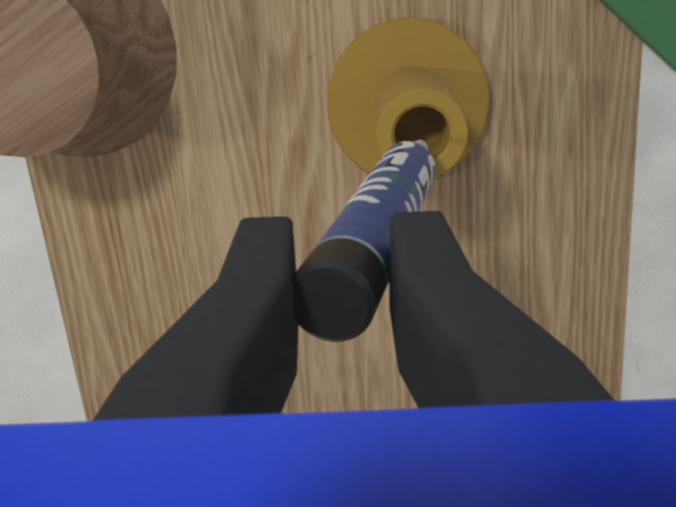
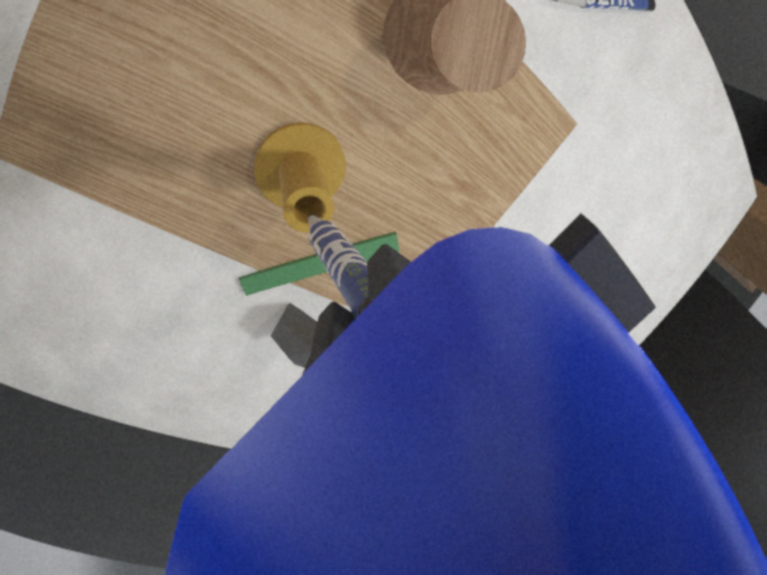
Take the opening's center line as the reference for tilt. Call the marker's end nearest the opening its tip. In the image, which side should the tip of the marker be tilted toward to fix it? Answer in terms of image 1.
Left
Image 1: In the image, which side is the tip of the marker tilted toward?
Right
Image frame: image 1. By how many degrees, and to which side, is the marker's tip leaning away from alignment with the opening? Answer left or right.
11 degrees, right
